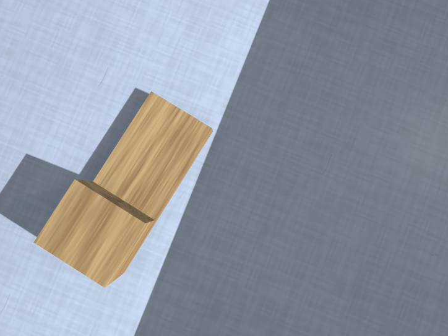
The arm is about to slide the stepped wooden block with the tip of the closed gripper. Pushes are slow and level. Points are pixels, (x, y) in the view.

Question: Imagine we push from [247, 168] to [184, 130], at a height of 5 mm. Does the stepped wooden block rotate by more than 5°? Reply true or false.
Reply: true
